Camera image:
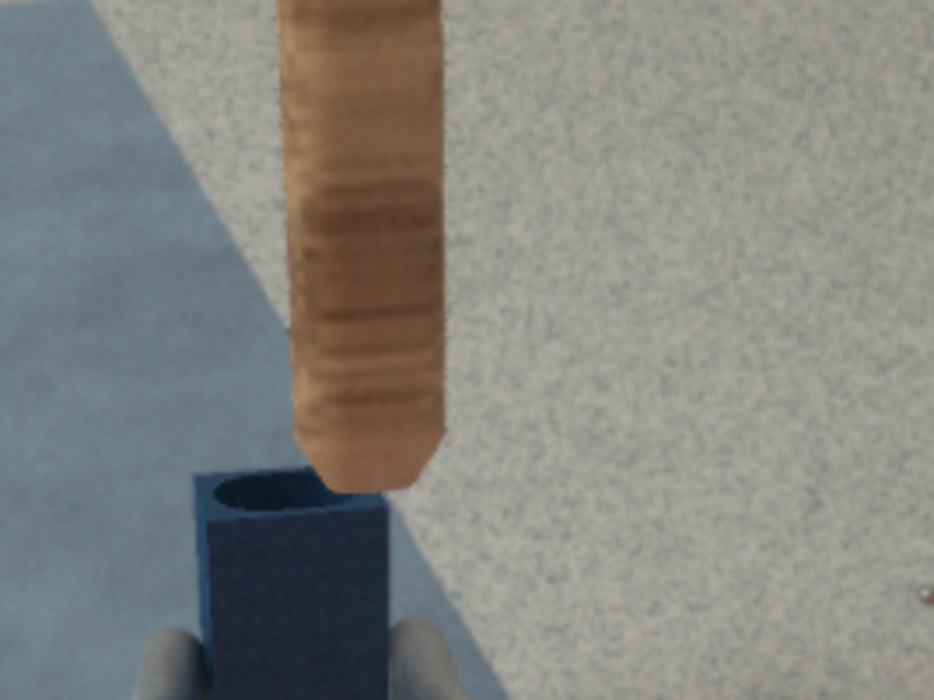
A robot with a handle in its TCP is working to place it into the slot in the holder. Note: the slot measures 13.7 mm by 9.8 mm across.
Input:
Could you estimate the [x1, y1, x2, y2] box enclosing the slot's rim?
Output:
[213, 471, 362, 510]
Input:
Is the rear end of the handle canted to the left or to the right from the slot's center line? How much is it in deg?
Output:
Left, 1.0°
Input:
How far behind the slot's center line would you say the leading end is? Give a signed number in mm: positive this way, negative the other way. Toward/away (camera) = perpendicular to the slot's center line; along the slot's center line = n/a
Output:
-14.1
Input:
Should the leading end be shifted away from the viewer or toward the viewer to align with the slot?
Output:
Away
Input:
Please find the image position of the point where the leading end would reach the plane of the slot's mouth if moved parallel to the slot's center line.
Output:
(371, 548)
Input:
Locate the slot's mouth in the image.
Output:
(287, 490)
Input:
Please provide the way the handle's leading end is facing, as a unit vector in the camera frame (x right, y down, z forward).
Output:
[0.06, 0.95, 0.32]
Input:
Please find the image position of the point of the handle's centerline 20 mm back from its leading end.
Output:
(365, 234)
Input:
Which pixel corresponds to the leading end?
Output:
(371, 482)
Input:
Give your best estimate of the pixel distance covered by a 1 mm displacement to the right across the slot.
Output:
11.0
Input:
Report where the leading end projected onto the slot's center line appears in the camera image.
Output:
(286, 430)
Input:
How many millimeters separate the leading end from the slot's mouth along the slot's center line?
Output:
5.7 mm
